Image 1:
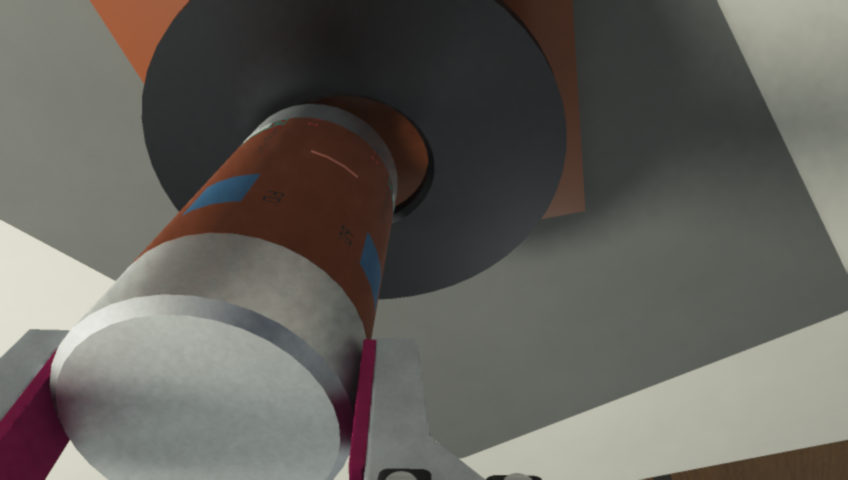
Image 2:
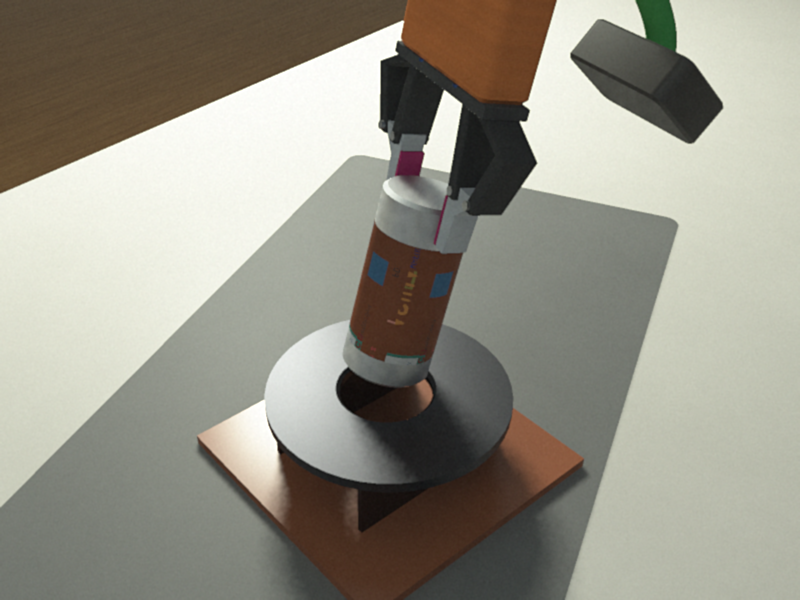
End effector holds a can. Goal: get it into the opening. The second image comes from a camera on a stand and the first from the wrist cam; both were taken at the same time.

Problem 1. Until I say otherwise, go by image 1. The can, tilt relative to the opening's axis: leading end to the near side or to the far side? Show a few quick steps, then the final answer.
If it were straight, the can would be seen about 39° from end-on
It's seen about 25° from end-on
Its back end leans 39 - 25 = 14° to the near side, so its leading end points to the far side
Answer: Far side
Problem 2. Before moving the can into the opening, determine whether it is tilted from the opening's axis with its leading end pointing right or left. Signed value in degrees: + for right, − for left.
6
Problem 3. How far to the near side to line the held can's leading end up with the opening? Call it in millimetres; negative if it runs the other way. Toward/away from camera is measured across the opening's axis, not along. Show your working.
Image 1: leading end at (321, 178), opening at (350, 168)
Image 2: leading end at (384, 364), opening at (386, 387)
Let g be the gap along the axis, d the offset away from image 1's camera, and s the offset to the right in image 1
s ≈ -8.6 mm
In image 1 it looks 4.2 mm out along the axis: 0.61 g + 0.79 d + 0.03 s = 4.2
In image 2 it looks 12.3 mm out along the axis: 0.75 g - 0.16 d - 0.65 s = 12.3
Solving: g = 8.7 mm, d = -1.1 mm
Answer: -1.1
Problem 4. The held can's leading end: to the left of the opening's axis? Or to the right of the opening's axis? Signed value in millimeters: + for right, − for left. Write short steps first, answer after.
Leading end at (321, 178), opening at (350, 168)
Gap along the axis ≈ 8.8 mm
Pushed straight in, it lands at (324, 161)
Its miss has a component of 26.8 px left
Scale that way ≈ 3.13 px/mm
Offset = 26.8 / 3.13 = 8.6 mm
Answer: -8.6
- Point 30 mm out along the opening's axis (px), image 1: (342, 231)
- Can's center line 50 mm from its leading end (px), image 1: (281, 260)
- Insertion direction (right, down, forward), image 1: [-0.02, -0.70, 0.71]
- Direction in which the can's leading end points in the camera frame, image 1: [0.02, -0.49, 0.87]
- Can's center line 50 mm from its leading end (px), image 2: (406, 283)
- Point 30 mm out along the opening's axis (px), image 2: (386, 344)
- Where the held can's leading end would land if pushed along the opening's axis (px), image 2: (384, 376)
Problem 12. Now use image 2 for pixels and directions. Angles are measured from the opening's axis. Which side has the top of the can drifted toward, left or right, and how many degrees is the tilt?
Right, 13°
